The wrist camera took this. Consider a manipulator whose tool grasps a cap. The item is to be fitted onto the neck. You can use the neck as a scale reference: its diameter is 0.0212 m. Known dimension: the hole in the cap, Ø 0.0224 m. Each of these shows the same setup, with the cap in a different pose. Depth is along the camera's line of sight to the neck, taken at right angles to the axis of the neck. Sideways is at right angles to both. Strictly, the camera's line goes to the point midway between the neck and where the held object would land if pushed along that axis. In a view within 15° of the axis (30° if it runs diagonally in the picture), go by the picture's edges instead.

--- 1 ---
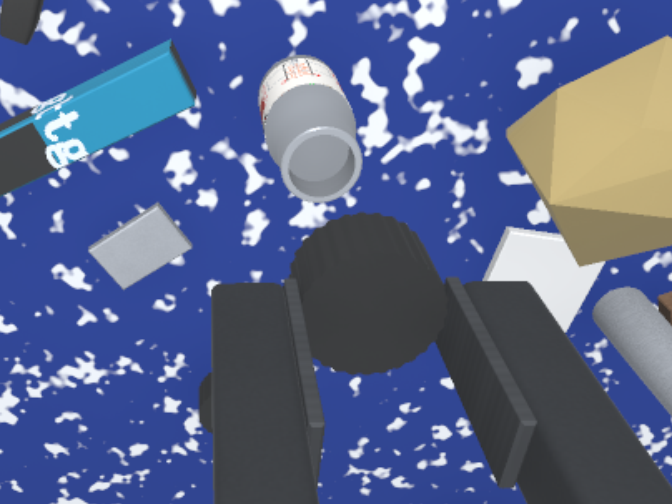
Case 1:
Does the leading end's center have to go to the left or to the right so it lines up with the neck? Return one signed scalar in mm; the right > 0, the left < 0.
0.0

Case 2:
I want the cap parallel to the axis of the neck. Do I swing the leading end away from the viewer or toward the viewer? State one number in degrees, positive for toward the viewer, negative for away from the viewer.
0

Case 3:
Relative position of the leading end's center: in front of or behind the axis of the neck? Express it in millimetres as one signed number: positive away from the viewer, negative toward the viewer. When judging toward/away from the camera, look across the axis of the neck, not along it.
0.0

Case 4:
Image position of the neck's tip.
(321, 166)

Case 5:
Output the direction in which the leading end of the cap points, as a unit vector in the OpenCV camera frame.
[0.00, -0.58, 0.82]

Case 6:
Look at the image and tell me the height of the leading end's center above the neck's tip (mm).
52.9

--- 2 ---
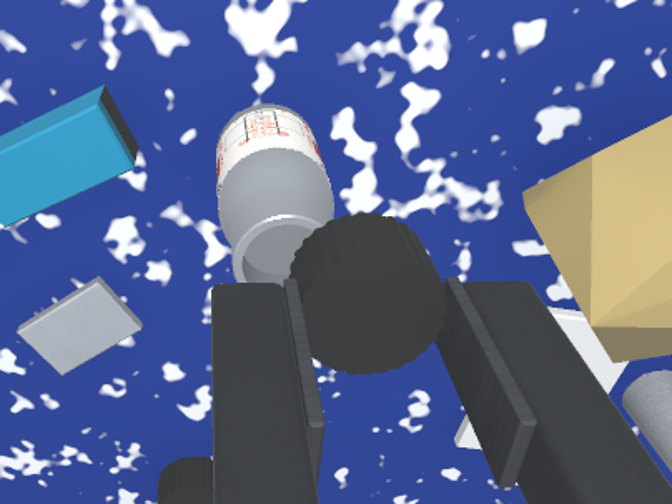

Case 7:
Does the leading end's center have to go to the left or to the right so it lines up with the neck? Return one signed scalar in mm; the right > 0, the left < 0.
-13.0

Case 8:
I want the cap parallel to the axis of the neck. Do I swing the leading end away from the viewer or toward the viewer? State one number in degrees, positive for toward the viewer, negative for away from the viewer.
0

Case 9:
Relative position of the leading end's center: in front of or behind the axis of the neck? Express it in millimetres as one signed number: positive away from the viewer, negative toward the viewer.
6.6

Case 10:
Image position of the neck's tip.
(285, 263)

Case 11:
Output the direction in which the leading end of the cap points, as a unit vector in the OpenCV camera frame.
[0.00, -0.57, 0.82]

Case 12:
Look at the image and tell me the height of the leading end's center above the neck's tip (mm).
0.2

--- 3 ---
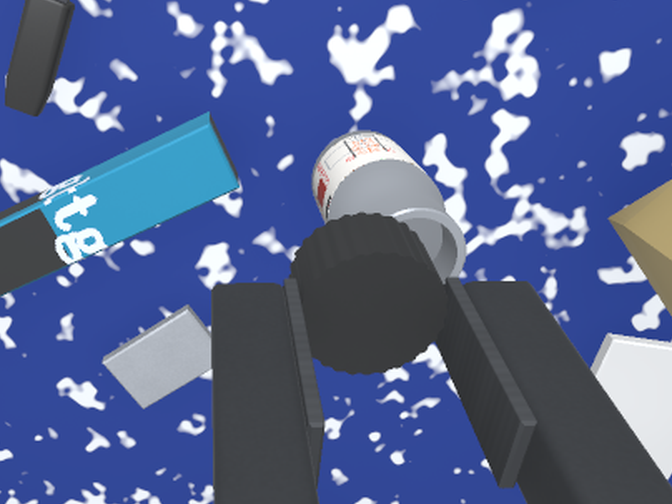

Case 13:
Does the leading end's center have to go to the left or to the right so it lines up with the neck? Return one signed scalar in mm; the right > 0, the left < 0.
10.9

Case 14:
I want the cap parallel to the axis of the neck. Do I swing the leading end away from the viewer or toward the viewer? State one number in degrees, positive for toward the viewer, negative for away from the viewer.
-7

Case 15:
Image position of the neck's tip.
(413, 258)

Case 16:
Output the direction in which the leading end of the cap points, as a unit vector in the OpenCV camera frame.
[0.00, -0.58, 0.82]

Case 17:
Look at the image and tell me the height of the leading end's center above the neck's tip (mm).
2.1

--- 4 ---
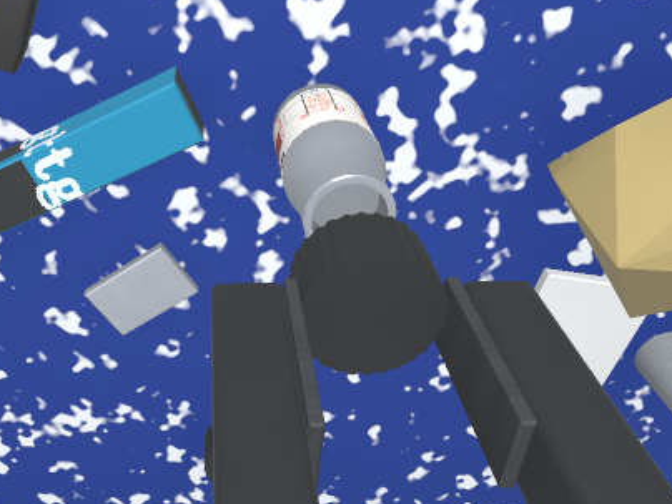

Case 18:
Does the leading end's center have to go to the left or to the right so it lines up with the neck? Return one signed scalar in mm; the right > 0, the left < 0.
2.3

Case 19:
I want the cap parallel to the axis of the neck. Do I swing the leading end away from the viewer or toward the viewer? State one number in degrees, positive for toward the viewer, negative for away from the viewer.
0

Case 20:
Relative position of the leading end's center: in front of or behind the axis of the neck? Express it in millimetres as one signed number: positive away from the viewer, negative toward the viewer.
-1.0

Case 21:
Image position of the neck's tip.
(349, 218)

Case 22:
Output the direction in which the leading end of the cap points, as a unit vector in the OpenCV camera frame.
[0.00, -0.58, 0.82]

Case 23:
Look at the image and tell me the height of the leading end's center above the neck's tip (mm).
24.0

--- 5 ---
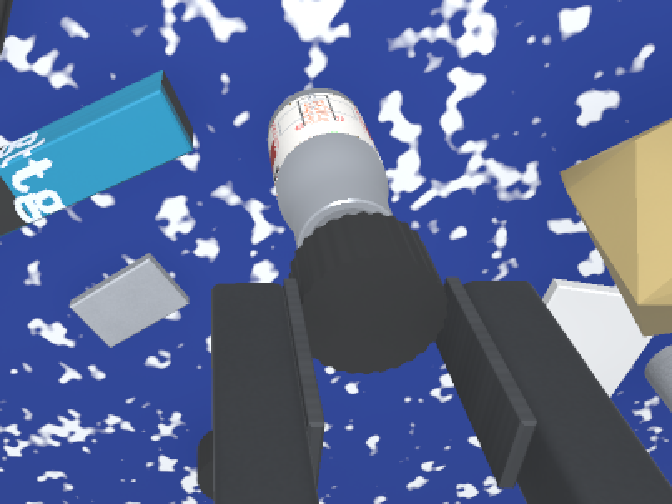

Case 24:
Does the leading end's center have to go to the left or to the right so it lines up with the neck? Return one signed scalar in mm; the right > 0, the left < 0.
-0.2

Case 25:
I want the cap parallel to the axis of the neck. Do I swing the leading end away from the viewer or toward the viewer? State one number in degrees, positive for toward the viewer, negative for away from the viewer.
0

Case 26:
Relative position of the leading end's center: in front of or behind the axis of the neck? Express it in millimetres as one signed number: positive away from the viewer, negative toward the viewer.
0.3

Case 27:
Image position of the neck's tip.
(348, 244)

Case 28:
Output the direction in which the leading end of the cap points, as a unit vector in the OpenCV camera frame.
[-0.01, -0.61, 0.79]

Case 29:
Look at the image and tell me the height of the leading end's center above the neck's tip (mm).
10.2
